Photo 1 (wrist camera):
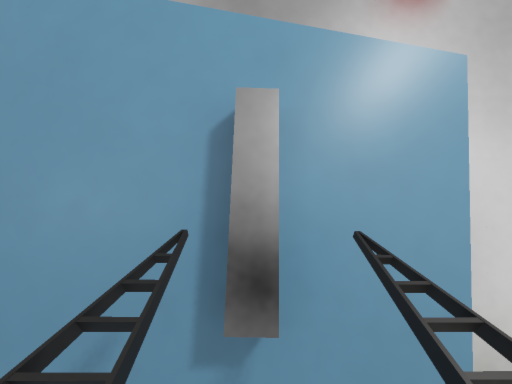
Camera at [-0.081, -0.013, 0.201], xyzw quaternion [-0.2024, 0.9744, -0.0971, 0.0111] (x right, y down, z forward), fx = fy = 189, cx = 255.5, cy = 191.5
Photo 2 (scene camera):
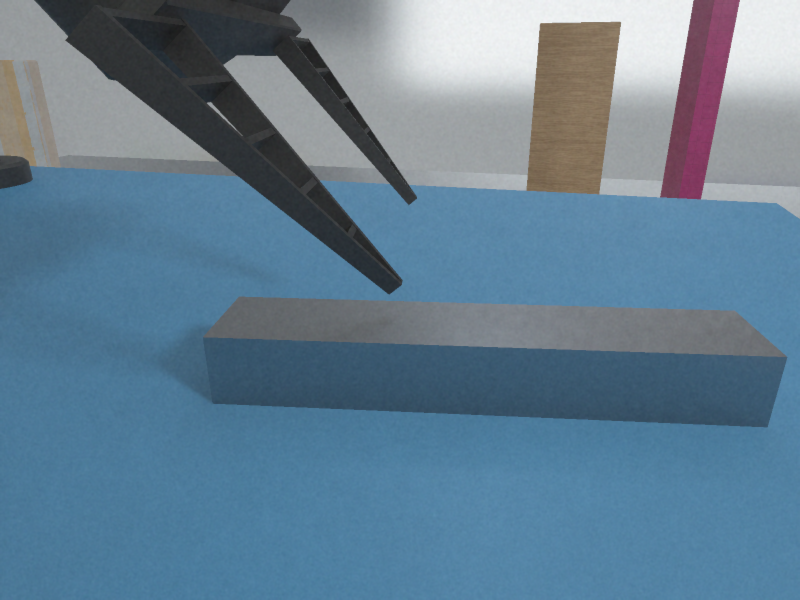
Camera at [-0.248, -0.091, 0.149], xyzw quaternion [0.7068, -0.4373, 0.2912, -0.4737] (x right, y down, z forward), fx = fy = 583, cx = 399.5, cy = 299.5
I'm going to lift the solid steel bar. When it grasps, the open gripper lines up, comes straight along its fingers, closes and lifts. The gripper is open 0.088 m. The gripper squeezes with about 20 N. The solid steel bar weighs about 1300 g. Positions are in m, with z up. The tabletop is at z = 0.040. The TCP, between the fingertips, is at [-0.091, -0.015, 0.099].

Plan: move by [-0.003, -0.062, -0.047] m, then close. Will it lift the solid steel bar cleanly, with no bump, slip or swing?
No

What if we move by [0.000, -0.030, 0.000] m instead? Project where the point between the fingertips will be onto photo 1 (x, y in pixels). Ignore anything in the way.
[291, 183]

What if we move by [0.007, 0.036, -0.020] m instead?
[235, 284]

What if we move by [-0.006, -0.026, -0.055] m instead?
[283, 205]
